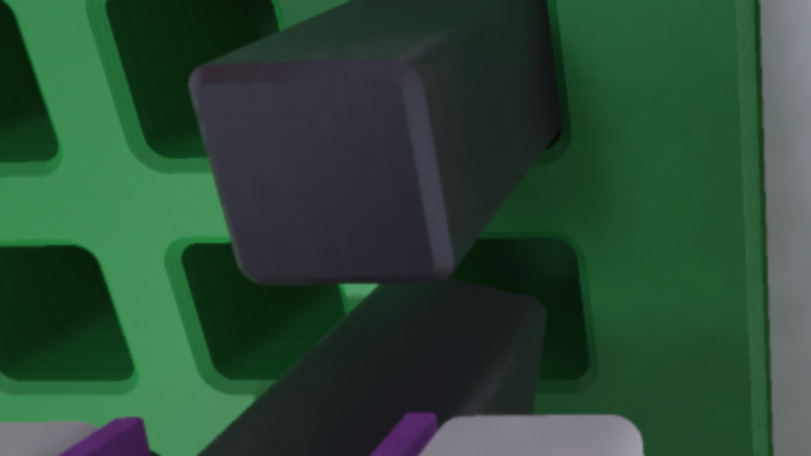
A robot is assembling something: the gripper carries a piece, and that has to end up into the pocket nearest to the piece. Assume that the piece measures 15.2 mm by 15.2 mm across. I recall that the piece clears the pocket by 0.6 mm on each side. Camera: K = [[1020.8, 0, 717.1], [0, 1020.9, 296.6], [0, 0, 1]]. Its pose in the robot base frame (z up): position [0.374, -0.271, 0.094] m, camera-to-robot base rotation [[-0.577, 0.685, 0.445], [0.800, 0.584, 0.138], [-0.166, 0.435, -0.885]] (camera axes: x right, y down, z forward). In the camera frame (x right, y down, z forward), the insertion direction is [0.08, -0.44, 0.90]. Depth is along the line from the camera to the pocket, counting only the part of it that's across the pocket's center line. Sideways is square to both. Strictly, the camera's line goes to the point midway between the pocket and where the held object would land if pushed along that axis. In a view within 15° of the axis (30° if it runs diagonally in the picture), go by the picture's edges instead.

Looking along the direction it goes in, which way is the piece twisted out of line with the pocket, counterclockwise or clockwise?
It's twisted 13.7° clockwise out of line.
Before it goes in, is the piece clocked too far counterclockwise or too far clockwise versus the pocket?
clockwise
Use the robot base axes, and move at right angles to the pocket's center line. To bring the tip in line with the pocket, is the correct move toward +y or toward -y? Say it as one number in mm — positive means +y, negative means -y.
1.4
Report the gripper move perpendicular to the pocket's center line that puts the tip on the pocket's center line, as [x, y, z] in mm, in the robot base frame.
[-1.2, 1.4, -0.2]
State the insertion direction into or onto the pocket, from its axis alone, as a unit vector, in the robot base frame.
[0.06, -0.07, -1.00]
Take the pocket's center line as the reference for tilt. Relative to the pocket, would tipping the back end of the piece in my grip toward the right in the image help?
Yes
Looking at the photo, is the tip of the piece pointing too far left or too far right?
It's pointing too far right.
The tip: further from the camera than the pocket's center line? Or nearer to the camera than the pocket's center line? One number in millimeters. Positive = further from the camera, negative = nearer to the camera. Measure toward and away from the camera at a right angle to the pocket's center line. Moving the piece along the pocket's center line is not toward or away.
1.1
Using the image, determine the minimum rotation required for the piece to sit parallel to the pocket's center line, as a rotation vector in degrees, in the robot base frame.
[-3, 0, 0]
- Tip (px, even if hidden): (465, 349)
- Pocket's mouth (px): (502, 316)
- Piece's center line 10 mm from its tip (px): (426, 400)
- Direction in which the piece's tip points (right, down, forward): [0.12, -0.40, 0.91]
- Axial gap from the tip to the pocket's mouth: 6.8 mm
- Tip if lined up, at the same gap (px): (484, 348)
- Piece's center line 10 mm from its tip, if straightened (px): (430, 404)
